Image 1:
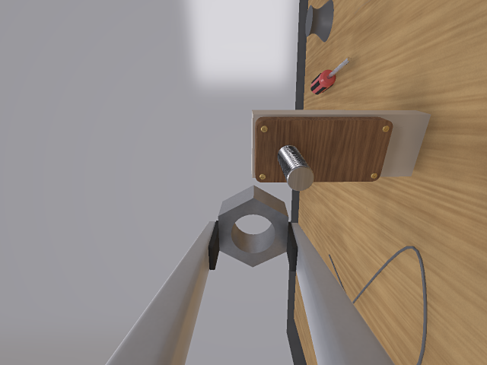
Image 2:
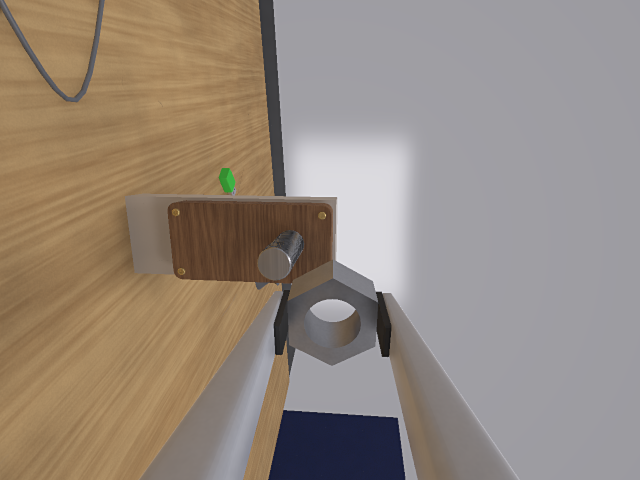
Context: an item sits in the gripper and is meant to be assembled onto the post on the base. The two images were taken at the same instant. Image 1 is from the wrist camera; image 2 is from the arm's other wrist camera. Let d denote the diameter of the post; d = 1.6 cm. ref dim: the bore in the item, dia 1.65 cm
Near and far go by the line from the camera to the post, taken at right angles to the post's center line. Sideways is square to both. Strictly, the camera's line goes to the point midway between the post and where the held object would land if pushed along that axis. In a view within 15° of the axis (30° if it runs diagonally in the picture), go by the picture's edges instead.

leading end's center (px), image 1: (253, 217)
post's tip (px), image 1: (300, 179)
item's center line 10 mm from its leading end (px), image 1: (253, 229)
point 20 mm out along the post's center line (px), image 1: (309, 196)
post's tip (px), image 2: (273, 264)
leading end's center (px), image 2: (332, 300)
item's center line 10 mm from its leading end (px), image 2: (332, 317)
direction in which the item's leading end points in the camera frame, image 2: [0.02, -0.33, 0.94]
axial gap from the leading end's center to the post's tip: 37.2 mm
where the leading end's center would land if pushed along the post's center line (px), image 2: (337, 266)
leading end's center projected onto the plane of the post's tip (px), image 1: (250, 180)
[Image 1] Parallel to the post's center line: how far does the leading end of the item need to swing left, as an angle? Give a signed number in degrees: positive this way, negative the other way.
+1.1
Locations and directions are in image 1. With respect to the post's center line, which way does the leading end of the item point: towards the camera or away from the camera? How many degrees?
away, 7.1°
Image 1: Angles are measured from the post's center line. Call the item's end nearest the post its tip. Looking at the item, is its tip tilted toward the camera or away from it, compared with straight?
away
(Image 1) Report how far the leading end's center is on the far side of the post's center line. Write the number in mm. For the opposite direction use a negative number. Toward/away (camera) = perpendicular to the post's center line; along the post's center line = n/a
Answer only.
-8.8
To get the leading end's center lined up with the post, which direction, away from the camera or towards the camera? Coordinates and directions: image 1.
away
